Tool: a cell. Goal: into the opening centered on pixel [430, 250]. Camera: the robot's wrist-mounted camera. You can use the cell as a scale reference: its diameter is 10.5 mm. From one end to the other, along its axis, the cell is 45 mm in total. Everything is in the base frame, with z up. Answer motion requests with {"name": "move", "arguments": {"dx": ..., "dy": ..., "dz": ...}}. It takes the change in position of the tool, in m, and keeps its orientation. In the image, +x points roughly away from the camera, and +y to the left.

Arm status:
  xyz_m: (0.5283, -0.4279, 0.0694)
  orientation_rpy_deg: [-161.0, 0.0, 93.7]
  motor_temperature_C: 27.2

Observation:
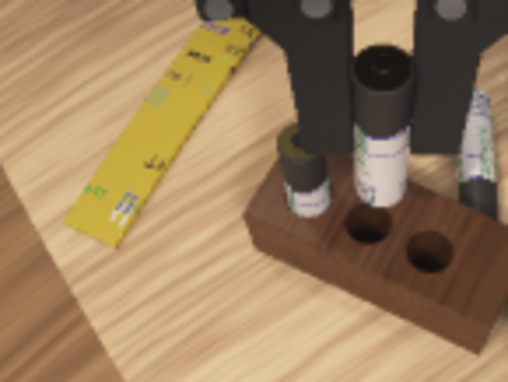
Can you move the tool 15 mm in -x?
{"name": "move", "arguments": {"dx": -0.0150, "dy": 0.0000, "dz": 0.0000}}
